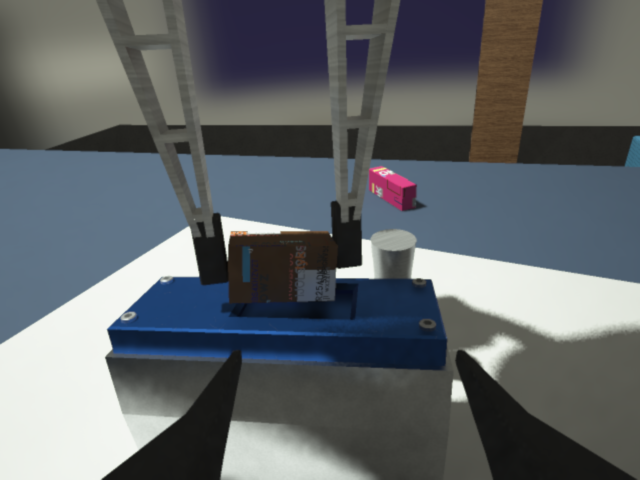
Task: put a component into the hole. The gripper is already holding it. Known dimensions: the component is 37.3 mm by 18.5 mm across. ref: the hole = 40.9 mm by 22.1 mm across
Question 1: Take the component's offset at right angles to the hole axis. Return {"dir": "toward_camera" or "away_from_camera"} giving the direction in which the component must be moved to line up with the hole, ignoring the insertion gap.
{"dir": "toward_camera"}
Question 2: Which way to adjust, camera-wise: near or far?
Near.
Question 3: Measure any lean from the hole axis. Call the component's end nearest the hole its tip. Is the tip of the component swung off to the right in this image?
No.
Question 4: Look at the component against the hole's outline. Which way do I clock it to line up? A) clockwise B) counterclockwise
A
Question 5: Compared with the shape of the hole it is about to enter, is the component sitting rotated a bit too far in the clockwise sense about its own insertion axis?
No
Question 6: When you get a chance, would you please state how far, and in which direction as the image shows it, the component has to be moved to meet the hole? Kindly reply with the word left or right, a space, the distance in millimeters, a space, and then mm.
right 6 mm
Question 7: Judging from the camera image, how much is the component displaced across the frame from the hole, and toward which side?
6 mm toward the left
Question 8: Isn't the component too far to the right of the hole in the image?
No
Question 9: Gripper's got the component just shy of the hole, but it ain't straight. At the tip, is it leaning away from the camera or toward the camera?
Toward
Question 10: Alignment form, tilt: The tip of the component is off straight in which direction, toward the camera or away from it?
The tip is off straight by 4.4° toward the camera.
